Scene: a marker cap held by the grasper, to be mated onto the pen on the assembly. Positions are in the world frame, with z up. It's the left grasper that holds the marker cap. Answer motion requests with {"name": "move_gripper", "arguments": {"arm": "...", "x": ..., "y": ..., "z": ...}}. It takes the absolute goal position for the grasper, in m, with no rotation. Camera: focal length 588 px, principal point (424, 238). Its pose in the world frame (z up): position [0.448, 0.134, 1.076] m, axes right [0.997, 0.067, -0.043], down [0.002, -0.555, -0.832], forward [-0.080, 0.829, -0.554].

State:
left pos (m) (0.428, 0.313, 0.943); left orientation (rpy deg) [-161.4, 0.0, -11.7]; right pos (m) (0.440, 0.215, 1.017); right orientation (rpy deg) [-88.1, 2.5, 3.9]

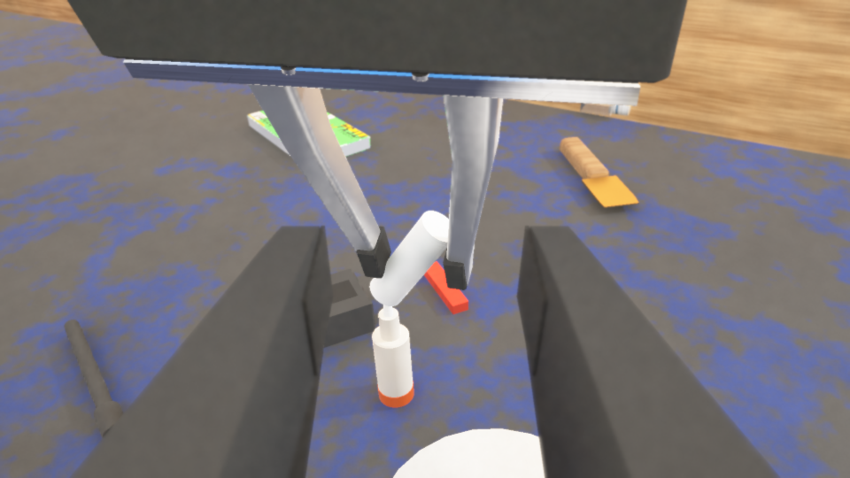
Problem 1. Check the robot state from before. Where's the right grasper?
(0.440, 0.215, 1.017)
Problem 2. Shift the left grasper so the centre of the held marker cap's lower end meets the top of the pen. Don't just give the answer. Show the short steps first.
Now at (0.428, 0.313, 0.943)
Move by (0.000, 0.000, -0.004)
x: 0.428 + 0.000 = 0.428
y: 0.313 + 0.000 = 0.313
z: 0.943 - 0.004 = 0.939
Answer: {"name": "move_gripper", "arguments": {"arm": "left", "x": 0.428, "y": 0.313, "z": 0.939}}
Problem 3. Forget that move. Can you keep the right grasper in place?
{"name": "move_gripper", "arguments": {"arm": "right", "x": 0.440, "y": 0.215, "z": 1.017}}
